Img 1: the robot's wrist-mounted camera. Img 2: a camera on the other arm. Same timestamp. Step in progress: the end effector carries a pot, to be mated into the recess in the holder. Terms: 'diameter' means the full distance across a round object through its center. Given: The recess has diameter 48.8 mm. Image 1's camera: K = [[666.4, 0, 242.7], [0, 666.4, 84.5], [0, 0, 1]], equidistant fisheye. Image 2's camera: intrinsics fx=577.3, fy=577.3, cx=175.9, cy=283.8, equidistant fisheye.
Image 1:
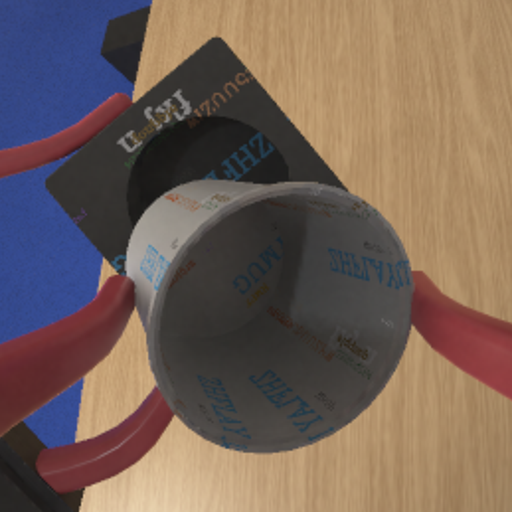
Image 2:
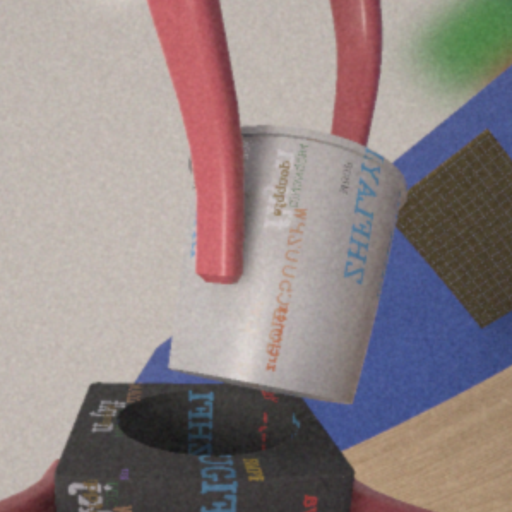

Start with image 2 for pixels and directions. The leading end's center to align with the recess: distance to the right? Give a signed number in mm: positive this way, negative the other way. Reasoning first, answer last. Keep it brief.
Leading end at [260, 387], recess at [208, 418]
Gap along the axis ≈ 11.7 mm
Pushed straight in, it lands at [257, 431]
Its miss has a component of 49.7 px to the right
Scale that way ≈ 3.86 px/mm
Offset = 49.7 / 3.86 = 12.9 mm
=> -12.9
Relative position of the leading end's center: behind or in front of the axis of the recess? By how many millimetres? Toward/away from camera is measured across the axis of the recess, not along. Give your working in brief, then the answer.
Leading end at [260, 387], recess at [208, 418]
Gap along the axis ≈ 11.7 mm
Pushed straight in, it lands at [257, 431]
Its miss has a component of 11.3 px toward the viewer
Scale that way ≈ 1.39 px/mm
Offset = 11.3 / 1.39 = 8.1 mm
=> In front, 8.1 mm
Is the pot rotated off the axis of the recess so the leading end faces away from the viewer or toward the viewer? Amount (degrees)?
Toward, 19°
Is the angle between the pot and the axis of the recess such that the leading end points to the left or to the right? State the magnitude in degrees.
Left, 9°
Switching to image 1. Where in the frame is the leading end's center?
[208, 261]
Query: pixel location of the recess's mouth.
[210, 199]
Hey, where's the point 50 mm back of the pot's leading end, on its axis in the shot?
[281, 318]
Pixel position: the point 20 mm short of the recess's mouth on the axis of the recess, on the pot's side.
[206, 214]
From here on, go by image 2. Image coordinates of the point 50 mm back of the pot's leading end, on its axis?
[294, 197]
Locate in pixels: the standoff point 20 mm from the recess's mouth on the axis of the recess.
[210, 345]
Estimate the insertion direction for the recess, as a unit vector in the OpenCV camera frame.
[-0.01, 0.99, 0.13]
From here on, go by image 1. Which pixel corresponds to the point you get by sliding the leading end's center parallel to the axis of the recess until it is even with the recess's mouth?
[210, 250]
